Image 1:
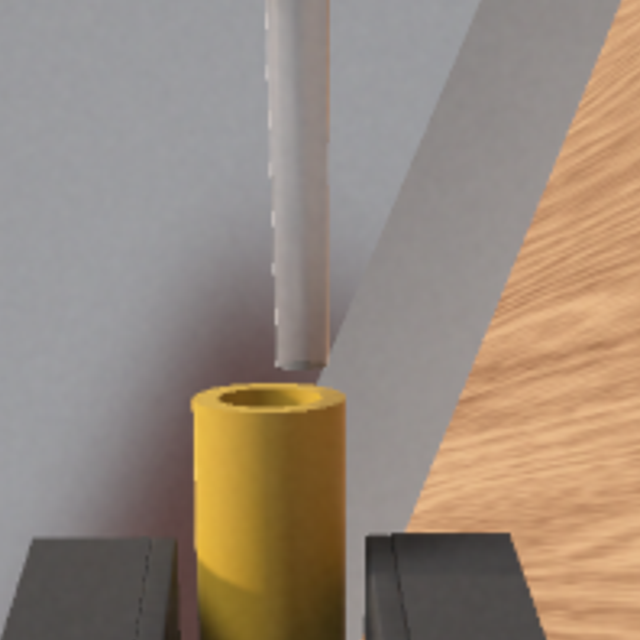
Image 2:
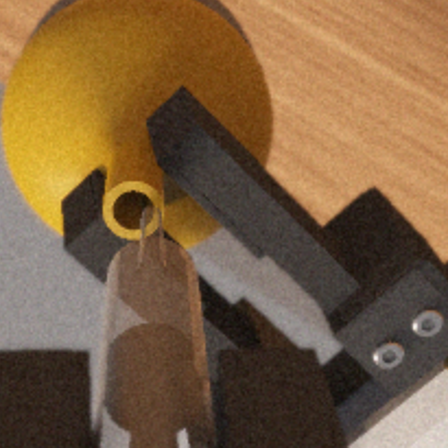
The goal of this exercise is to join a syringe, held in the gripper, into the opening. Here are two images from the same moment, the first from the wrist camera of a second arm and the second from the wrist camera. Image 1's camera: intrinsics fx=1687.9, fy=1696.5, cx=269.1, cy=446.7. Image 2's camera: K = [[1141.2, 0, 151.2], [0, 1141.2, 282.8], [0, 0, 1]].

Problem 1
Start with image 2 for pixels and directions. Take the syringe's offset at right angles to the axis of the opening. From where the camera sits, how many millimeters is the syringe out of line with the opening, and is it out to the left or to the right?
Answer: 2.7 mm, to the right
